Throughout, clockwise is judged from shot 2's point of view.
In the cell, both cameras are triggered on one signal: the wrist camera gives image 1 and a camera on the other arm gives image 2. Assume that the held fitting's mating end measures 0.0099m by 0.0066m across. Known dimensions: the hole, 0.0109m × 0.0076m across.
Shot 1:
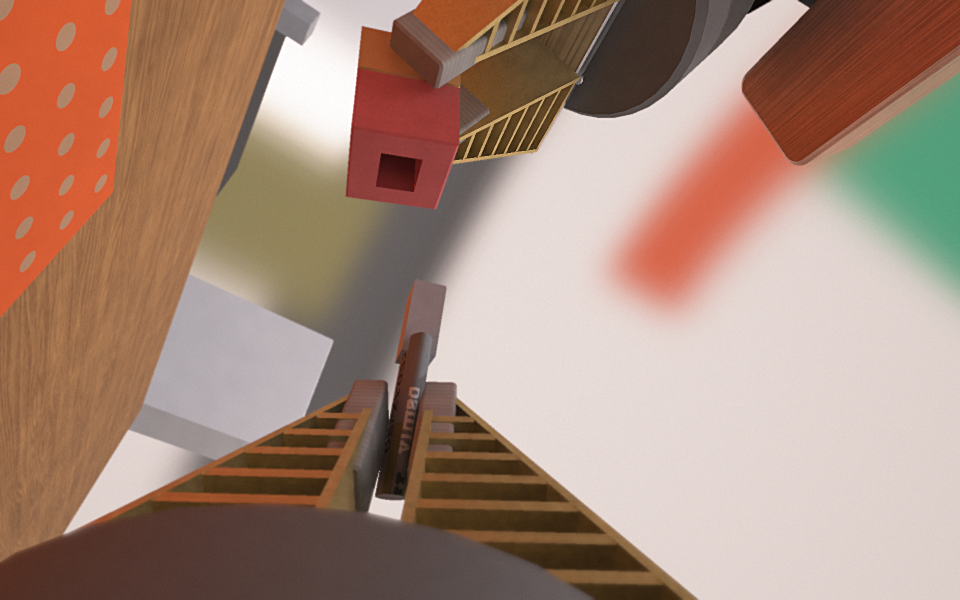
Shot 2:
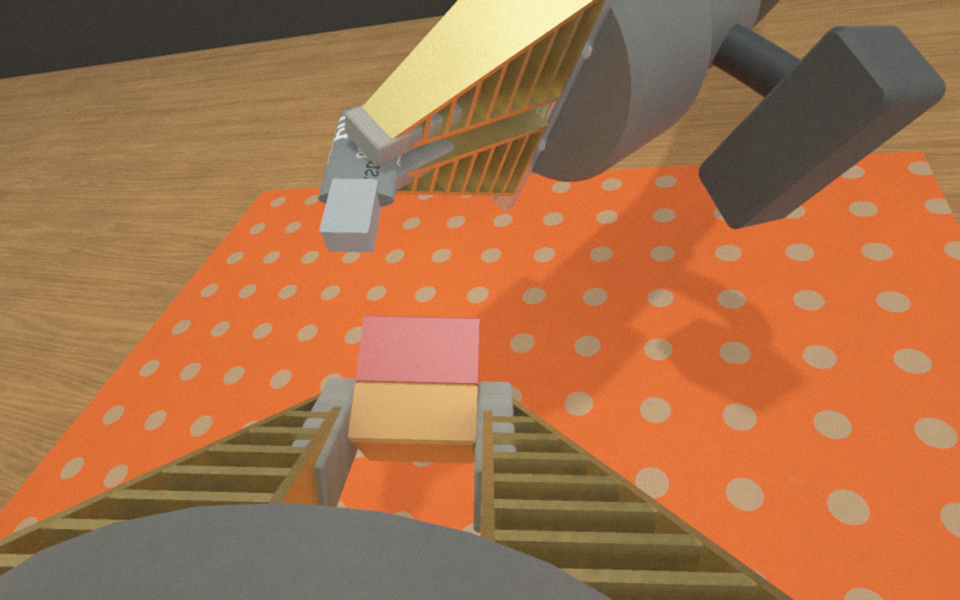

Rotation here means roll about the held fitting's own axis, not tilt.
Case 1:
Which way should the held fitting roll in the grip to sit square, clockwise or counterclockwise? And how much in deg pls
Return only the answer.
Clockwise, 14.3 deg

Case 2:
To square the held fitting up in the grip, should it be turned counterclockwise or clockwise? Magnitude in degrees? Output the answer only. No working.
Clockwise, 14.3 deg
